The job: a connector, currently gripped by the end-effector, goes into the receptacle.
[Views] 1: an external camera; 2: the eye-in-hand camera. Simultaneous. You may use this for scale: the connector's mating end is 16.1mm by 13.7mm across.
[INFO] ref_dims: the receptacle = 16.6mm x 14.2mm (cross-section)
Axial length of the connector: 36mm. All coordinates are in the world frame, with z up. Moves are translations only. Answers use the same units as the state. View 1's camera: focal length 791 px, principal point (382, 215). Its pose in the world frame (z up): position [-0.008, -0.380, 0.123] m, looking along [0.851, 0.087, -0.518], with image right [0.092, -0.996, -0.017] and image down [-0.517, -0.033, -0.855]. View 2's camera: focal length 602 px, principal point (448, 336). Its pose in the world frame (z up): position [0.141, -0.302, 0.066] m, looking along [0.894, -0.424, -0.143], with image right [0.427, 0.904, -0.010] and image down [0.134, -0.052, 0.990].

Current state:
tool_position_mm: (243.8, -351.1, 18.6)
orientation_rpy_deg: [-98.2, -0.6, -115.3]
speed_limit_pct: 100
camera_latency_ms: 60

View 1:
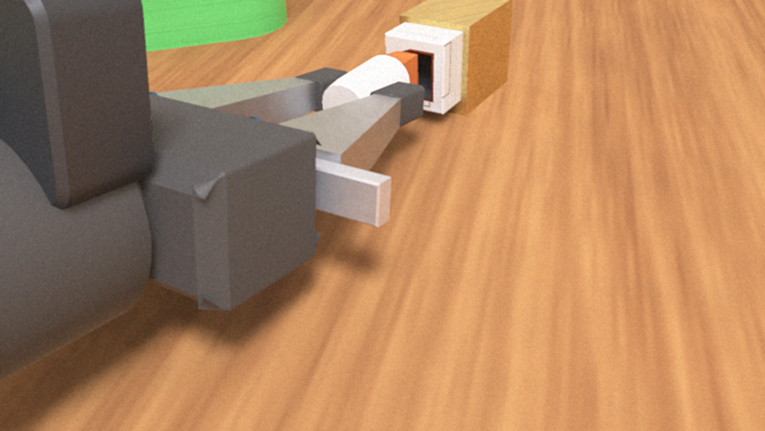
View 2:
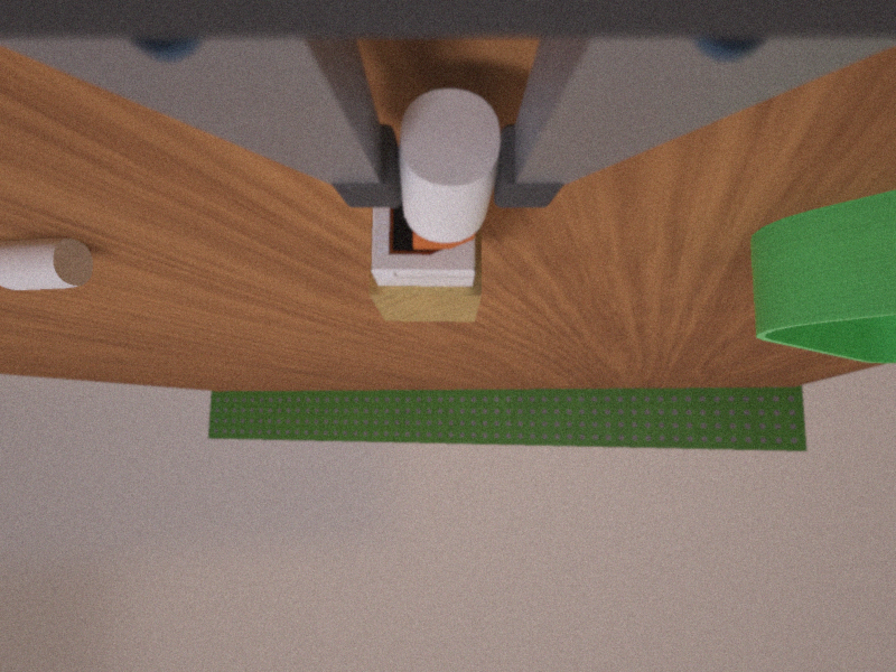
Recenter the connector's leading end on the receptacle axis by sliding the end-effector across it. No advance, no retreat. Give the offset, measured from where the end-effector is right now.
(-2.0, -4.2, -0.1)
